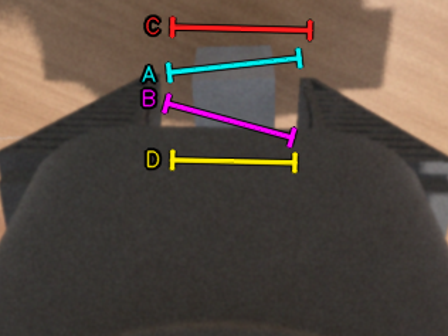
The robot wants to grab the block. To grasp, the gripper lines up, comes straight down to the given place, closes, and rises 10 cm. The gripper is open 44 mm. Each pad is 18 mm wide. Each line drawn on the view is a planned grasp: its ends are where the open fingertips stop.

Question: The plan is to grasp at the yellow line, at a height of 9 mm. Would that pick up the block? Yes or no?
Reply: No
